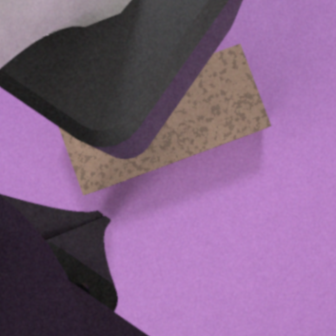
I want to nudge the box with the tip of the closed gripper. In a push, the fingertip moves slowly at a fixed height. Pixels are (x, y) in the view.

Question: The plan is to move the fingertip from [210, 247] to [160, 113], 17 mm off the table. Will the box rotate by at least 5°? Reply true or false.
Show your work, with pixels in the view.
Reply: In the view, it goes mostly up.
The center of mass is at [163, 121].
The push's line passes through the center of mass.
Pushing up, through the center of mass, slides it with almost no turn.
Answer: false
